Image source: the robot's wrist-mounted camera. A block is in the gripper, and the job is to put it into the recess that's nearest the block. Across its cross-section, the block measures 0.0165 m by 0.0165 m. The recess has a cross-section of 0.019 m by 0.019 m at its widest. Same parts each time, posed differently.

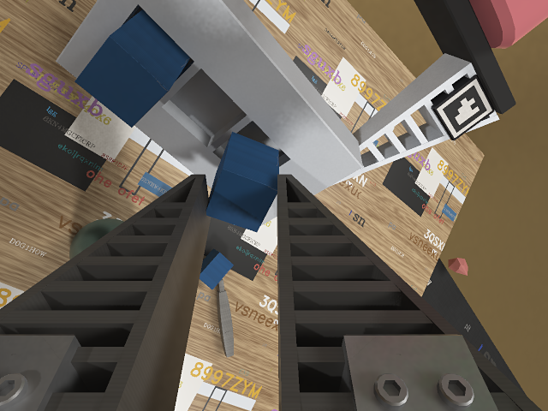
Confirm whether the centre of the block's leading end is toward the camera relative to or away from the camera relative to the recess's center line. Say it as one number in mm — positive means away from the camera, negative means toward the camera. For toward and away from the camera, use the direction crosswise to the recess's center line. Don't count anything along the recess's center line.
1.7
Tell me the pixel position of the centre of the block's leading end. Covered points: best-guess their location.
(246, 161)
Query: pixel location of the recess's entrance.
(251, 155)
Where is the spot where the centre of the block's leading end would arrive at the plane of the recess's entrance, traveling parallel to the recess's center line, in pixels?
(247, 158)

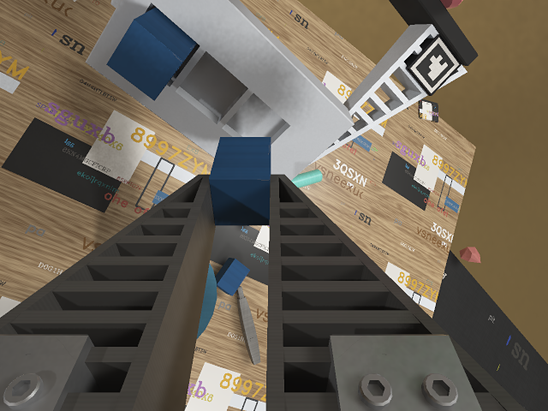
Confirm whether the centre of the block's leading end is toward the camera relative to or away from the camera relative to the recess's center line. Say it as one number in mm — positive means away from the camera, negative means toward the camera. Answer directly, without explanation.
1.5
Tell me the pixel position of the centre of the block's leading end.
(246, 159)
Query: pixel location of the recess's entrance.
(256, 127)
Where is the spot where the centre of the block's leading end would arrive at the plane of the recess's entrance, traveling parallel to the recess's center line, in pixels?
(250, 129)

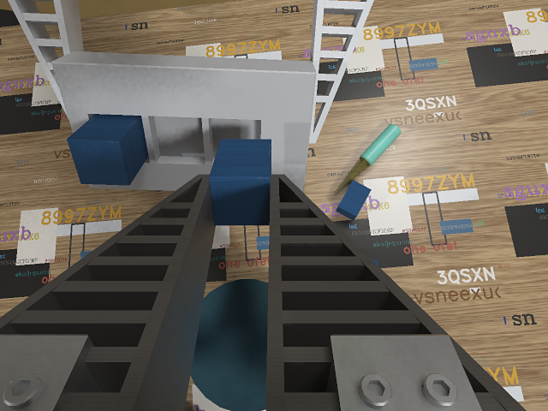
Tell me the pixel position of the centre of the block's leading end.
(247, 161)
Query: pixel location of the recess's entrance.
(235, 143)
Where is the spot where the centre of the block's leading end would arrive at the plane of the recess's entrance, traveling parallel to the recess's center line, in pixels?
(249, 143)

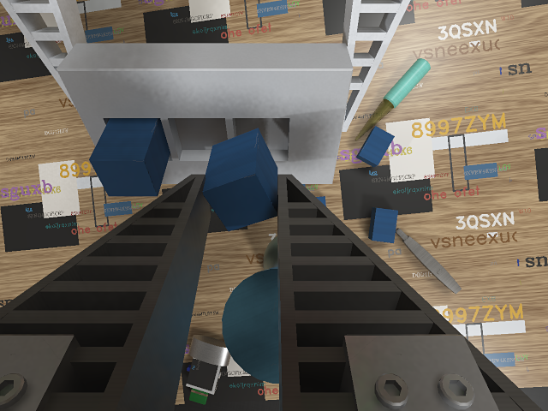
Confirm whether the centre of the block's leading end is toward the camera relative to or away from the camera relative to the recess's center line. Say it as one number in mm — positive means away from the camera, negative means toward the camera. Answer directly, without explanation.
0.8
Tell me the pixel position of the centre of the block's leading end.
(246, 156)
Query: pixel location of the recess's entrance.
(261, 140)
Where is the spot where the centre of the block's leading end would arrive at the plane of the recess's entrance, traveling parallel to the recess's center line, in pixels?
(247, 141)
